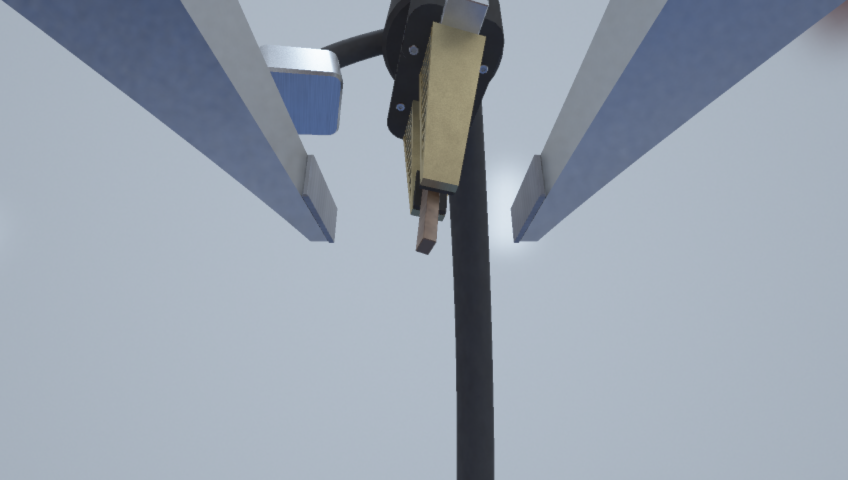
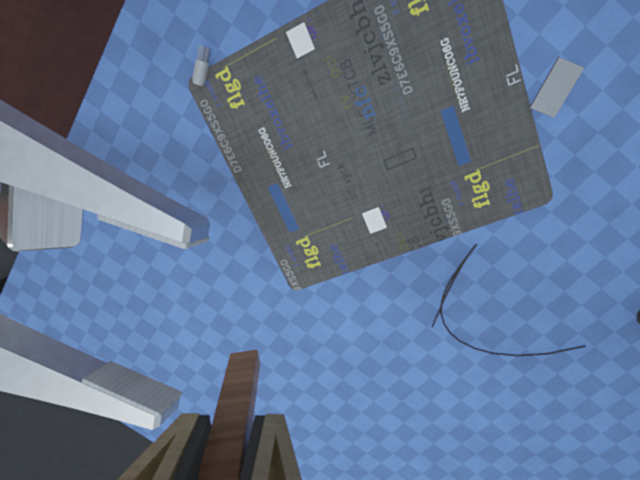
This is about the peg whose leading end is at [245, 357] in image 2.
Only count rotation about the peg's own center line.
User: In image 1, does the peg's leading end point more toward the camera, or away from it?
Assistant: Toward
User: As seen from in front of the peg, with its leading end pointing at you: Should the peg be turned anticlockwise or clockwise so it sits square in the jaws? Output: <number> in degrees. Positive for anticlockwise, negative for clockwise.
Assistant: 7
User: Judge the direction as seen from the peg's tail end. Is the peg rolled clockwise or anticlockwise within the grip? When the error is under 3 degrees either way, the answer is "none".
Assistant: Anticlockwise
